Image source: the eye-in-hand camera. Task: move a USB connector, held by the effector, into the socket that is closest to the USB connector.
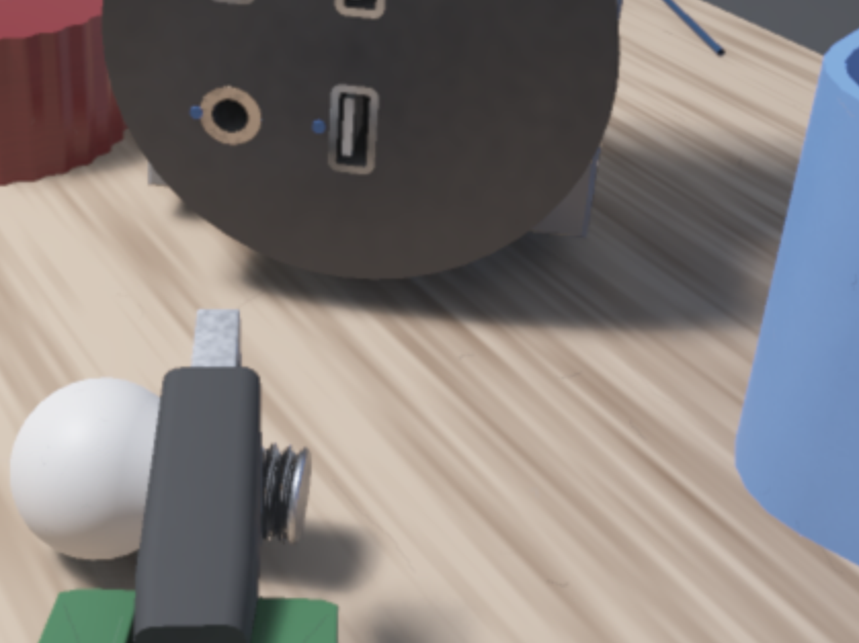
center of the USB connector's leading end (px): (220, 353)
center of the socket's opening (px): (352, 130)
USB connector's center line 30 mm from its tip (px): (202, 568)
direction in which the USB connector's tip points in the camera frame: [-0.05, -0.48, 0.88]
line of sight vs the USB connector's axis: 38 degrees
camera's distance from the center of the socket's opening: 19.9 cm
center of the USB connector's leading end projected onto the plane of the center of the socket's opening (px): (326, 102)
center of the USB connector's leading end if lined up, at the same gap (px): (259, 390)

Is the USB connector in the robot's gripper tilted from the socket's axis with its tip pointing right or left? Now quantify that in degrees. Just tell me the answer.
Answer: left, 11 degrees

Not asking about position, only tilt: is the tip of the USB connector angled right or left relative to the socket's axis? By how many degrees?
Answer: left, 11 degrees

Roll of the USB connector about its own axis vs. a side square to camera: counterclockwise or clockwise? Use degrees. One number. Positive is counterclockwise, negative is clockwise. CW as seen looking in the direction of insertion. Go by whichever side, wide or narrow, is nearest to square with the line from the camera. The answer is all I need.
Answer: +5

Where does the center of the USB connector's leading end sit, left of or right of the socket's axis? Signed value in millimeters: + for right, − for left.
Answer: -5

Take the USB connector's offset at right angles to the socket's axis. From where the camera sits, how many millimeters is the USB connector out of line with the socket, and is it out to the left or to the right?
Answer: 5 mm, to the left

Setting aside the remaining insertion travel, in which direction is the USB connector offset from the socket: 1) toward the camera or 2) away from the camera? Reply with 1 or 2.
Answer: 1

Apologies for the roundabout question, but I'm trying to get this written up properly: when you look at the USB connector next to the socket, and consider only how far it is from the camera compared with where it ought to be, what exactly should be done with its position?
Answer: Move it farther from the camera

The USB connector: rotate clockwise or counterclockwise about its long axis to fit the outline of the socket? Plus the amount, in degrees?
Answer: clockwise, 2 degrees
